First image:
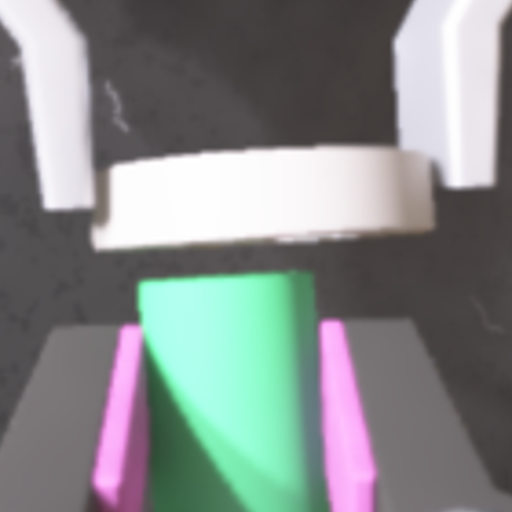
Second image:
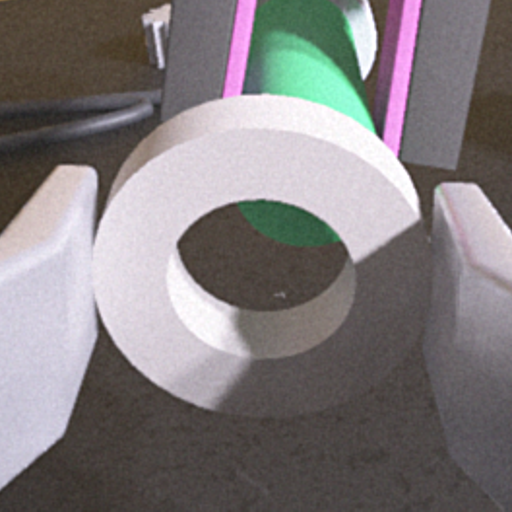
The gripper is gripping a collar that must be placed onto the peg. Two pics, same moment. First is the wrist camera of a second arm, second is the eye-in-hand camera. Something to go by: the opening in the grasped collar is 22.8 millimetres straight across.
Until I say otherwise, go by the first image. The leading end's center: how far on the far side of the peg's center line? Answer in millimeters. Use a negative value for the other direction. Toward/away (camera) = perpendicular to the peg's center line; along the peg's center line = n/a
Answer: 6.9
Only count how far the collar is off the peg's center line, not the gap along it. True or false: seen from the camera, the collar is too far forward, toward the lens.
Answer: False
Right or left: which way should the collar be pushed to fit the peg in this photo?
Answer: It should be pushed to the left.
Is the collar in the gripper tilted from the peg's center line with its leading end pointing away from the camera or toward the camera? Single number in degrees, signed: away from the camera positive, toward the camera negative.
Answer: -0.3
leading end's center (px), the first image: [264, 240]
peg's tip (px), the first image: [226, 277]
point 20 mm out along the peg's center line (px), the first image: [214, 106]
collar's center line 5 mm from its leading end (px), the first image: [261, 199]
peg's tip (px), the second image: [307, 181]
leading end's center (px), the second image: [262, 238]
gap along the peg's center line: 4.0 mm
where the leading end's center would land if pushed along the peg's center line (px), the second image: [262, 220]
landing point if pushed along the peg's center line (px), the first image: [266, 273]
